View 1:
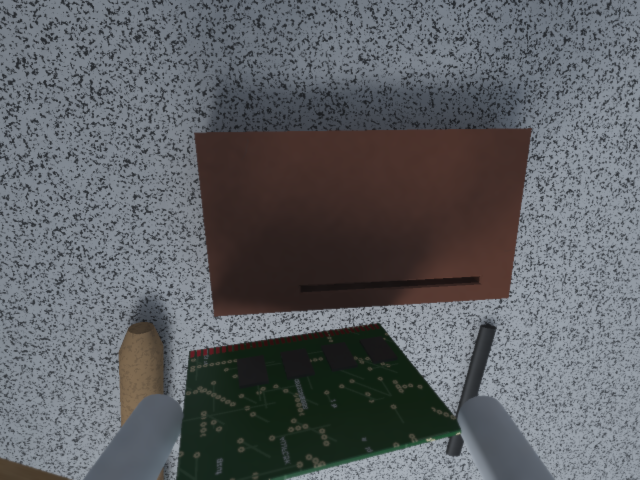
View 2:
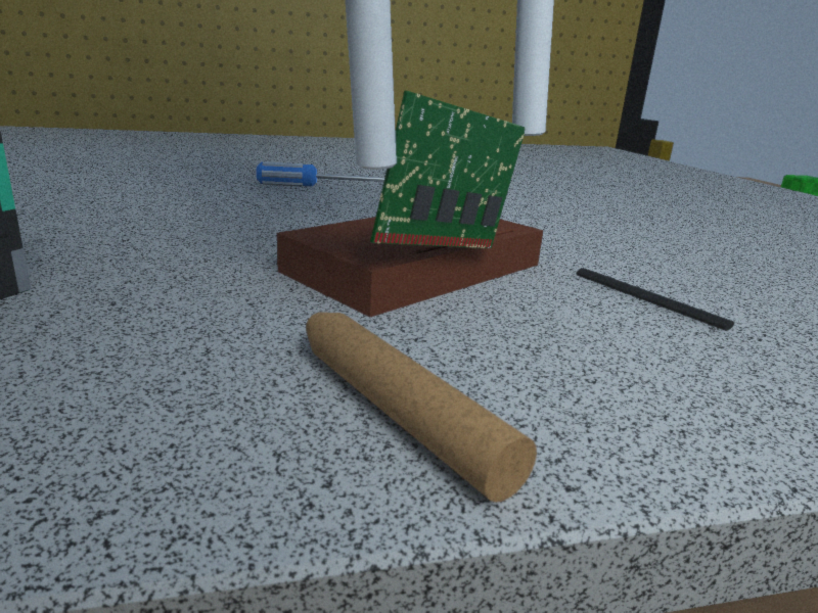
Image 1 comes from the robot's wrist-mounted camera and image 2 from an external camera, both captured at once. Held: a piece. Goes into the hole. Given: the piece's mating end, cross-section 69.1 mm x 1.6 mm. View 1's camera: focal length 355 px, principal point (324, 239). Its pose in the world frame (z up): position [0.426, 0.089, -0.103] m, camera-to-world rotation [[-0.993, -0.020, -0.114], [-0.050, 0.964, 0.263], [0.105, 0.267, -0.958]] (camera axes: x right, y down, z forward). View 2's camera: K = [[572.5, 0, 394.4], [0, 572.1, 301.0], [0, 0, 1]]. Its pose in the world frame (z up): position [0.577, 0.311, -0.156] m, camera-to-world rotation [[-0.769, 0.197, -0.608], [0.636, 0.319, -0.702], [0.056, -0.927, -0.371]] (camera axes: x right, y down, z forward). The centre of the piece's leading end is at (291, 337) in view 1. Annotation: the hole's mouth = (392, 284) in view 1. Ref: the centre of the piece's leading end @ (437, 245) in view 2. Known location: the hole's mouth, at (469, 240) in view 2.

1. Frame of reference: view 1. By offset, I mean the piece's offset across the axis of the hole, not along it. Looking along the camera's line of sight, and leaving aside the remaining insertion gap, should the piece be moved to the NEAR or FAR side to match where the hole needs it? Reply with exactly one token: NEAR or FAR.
NEAR
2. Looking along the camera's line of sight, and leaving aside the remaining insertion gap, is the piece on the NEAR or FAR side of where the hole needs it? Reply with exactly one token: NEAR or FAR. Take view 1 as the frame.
FAR
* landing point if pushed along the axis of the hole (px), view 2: (435, 263)
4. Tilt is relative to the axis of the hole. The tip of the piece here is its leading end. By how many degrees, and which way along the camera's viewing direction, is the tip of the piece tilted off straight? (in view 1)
6.5° toward the camera
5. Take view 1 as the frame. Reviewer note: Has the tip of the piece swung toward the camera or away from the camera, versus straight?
The tip has swung 6.5° toward the camera.
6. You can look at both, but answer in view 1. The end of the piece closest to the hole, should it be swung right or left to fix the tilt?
It should be swung right.
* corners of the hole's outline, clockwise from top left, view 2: (414, 251), (511, 229), (515, 230), (418, 252)
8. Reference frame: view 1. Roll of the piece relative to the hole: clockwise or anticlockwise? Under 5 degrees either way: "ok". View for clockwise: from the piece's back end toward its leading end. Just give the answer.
ok
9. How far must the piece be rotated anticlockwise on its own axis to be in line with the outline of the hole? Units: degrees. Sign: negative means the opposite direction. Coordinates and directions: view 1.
1.4
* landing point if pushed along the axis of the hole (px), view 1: (290, 327)
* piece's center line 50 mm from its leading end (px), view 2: (470, 115)
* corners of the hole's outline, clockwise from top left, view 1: (301, 286), (479, 276), (478, 282), (301, 293)
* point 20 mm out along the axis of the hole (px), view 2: (474, 196)
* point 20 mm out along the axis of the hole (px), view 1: (410, 308)
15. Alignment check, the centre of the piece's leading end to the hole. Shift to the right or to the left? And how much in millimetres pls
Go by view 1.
right, 41.9 mm
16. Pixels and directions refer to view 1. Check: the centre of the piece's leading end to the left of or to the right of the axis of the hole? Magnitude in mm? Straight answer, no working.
left, 41.9 mm
